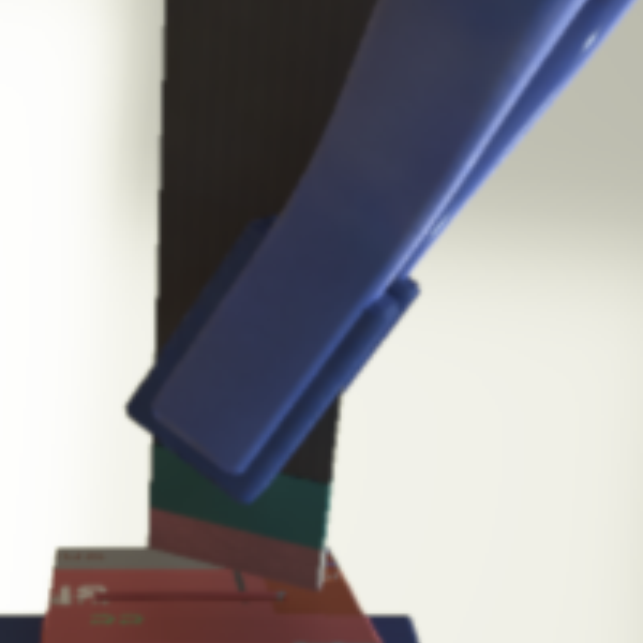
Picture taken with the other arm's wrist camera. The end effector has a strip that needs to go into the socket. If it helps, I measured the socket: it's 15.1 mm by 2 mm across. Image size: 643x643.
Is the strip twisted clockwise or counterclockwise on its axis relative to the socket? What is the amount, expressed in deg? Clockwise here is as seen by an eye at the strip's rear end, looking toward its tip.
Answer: clockwise, 23°

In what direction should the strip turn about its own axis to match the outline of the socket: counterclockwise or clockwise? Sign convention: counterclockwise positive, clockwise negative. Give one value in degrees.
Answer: +23

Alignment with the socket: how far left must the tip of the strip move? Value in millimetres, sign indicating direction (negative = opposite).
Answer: +3

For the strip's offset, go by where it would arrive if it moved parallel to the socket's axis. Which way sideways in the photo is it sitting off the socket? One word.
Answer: right

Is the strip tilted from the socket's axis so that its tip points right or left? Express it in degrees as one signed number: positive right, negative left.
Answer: -2

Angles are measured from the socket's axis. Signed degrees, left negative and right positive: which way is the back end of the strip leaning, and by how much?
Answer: +2°

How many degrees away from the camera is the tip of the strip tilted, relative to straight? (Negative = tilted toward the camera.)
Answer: 20°

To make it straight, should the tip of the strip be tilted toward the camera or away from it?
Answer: The tip should be tilted 20° toward the camera.

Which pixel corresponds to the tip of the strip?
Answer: x=232, y=565

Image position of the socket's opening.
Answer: x=190, y=596

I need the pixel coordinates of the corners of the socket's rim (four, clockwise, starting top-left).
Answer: x=96, y=592, x=282, y=592, x=285, y=600, x=96, y=600

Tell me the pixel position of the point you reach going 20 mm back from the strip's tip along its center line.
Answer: x=248, y=345

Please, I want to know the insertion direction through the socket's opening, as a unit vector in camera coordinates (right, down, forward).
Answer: [0.02, 0.98, 0.21]

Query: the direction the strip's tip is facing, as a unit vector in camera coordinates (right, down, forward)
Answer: [0.02, 0.85, 0.52]

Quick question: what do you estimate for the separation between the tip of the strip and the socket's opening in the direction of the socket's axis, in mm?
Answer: 3 mm

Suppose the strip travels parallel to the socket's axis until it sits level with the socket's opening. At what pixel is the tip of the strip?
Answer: x=232, y=597

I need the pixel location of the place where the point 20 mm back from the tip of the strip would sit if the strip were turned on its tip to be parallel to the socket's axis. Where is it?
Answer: x=235, y=317
